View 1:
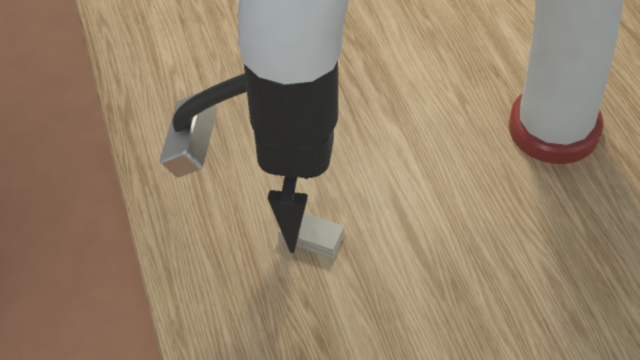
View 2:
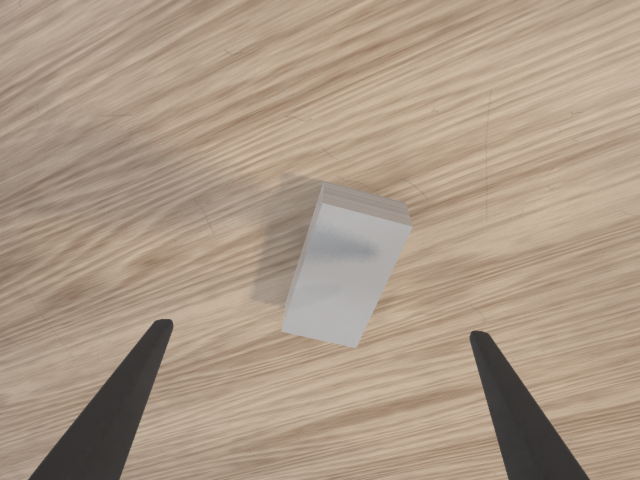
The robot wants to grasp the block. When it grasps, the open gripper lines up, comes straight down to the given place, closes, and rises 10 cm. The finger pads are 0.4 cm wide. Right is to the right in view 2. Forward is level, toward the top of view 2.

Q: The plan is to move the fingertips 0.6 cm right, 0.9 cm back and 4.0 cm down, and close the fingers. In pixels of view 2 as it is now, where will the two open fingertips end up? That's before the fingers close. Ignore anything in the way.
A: (230, 261) and (452, 269)

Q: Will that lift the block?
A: Yes.
